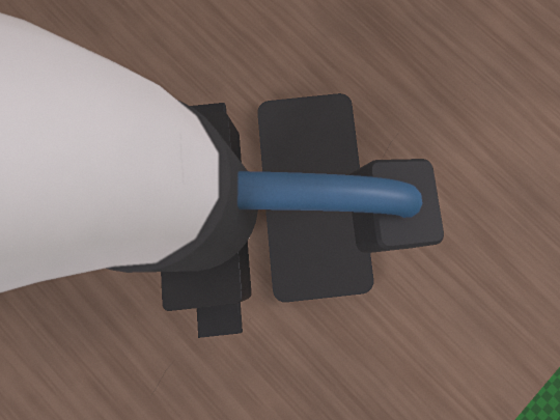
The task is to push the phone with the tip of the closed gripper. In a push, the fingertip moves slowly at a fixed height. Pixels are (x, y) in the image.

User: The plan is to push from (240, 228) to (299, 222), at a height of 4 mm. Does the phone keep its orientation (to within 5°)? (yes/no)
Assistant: no
